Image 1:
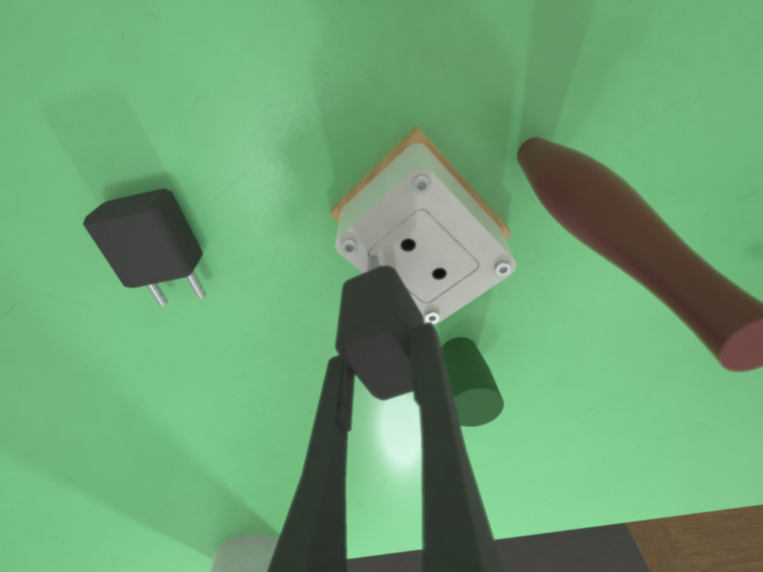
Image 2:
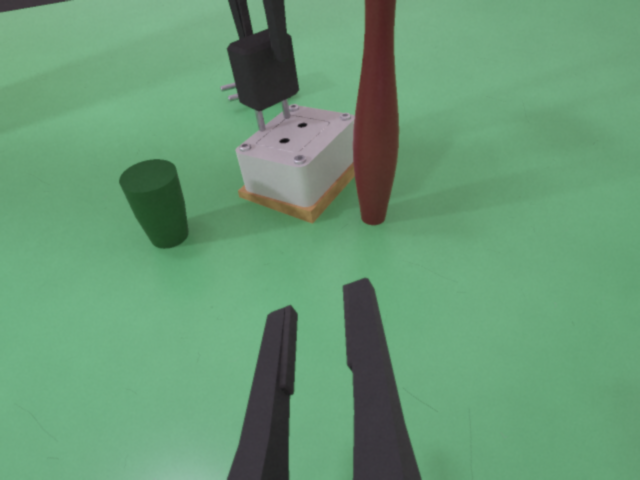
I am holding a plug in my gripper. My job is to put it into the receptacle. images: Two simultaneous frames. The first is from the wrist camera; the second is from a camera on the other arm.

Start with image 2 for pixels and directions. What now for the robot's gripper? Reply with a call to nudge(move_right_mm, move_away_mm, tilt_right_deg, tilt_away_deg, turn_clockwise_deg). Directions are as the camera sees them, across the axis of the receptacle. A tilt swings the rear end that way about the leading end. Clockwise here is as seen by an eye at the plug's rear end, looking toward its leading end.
nudge(9.8, -14.9, 0, 0, -17)
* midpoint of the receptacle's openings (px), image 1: (424, 259)
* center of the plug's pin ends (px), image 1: (384, 276)
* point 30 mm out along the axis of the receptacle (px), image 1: (431, 308)
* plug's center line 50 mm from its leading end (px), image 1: (384, 368)
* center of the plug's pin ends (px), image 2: (275, 123)
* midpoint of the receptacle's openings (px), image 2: (293, 132)
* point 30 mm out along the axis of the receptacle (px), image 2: (285, 83)
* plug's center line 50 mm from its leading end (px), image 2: (258, 38)
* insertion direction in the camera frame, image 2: [0.12, 0.75, 0.65]
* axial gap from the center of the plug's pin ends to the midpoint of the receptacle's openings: 0.02 cm
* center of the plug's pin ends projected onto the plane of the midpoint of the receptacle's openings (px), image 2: (275, 123)
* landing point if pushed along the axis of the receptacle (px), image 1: (384, 276)
